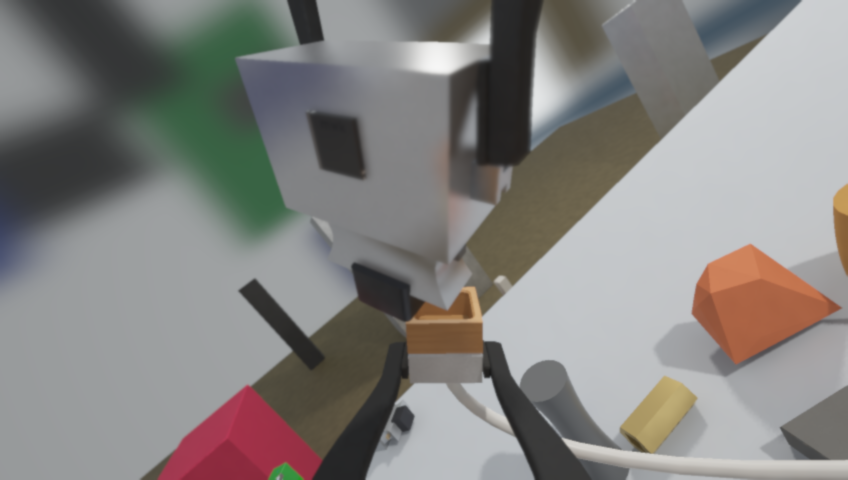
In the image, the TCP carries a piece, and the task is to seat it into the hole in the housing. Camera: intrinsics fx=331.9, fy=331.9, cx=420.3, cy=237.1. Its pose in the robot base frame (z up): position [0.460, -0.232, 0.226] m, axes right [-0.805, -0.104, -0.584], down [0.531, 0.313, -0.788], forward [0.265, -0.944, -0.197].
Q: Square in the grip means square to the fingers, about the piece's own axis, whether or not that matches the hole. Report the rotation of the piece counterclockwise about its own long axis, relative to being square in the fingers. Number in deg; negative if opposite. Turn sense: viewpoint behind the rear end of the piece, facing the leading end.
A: 15.2
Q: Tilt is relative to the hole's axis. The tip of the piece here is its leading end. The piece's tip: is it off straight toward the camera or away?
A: Away, by 18.9°.
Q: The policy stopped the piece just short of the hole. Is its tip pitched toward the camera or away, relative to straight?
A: Its tip is pitched away from the camera.
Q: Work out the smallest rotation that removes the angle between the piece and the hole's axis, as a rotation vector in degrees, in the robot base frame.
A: [16, 2, 10]
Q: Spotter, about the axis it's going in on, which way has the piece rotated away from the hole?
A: Clockwise
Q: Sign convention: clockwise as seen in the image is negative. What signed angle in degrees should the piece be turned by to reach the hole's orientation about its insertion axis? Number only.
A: 29.4
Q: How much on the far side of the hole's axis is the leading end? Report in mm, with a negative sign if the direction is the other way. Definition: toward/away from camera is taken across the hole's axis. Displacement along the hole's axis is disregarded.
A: -11.2
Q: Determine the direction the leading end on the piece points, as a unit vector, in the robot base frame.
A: [0.54, -0.32, -0.77]
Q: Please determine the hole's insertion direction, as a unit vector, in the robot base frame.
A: [0.55, 0.00, -0.84]
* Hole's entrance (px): (443, 303)
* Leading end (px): (399, 291)
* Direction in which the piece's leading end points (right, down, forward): [0.05, 0.80, 0.60]
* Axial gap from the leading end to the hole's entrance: 11.1 mm
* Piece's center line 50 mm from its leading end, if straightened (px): (385, 115)
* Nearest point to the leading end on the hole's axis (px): (442, 274)
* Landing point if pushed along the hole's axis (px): (402, 323)
